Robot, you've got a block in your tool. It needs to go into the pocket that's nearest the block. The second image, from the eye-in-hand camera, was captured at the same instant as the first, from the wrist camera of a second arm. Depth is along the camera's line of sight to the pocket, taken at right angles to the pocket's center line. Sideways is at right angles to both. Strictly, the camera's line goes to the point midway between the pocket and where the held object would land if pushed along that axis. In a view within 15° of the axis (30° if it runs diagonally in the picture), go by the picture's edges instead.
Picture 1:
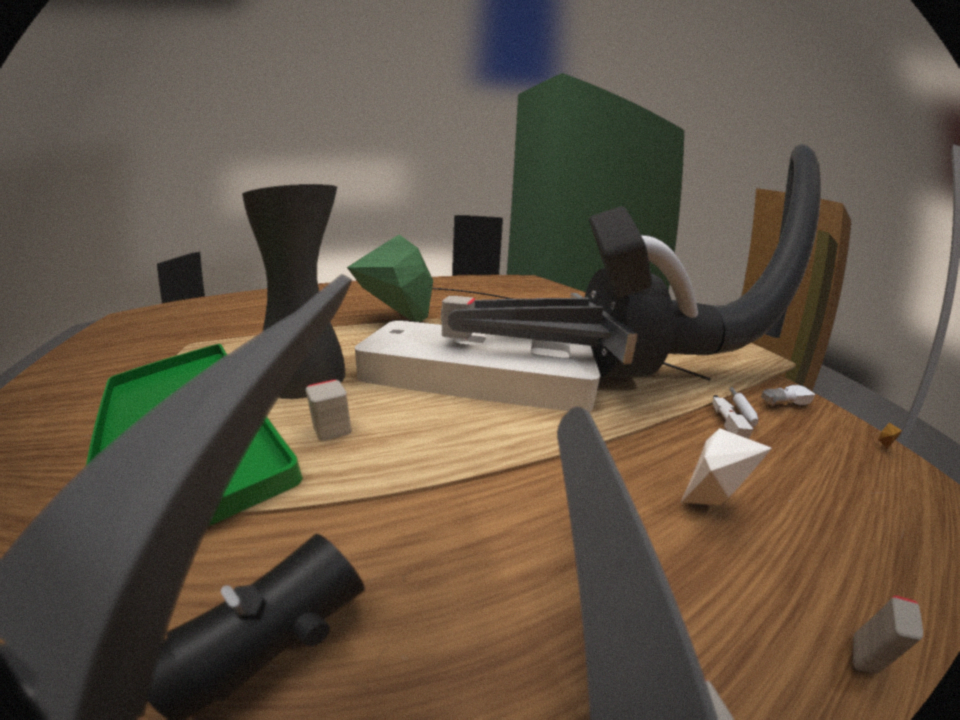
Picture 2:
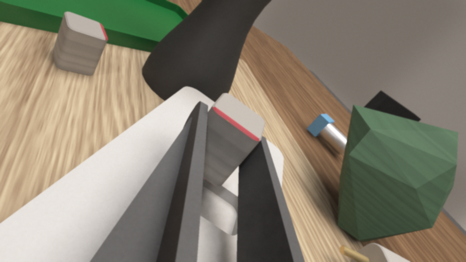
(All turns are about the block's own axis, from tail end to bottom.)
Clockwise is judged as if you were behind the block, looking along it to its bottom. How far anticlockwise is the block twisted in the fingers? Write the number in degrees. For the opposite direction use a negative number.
-15

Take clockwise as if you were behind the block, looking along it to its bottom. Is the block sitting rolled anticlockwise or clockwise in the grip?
Clockwise

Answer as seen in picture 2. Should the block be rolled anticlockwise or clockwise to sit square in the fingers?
Anticlockwise

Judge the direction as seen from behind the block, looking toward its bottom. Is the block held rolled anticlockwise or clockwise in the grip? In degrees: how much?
15° clockwise
